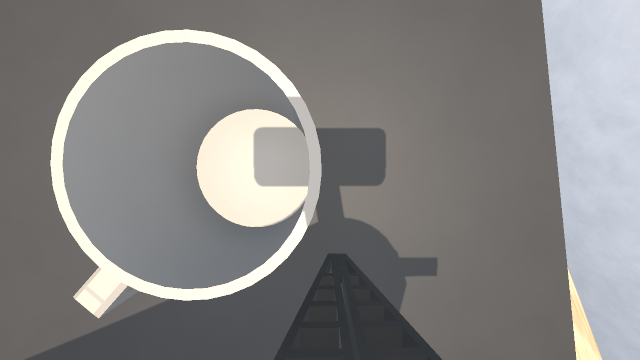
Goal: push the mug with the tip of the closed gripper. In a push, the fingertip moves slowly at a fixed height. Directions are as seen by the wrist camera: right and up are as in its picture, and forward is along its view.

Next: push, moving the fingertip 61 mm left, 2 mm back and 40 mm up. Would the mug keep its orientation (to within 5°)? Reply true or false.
false
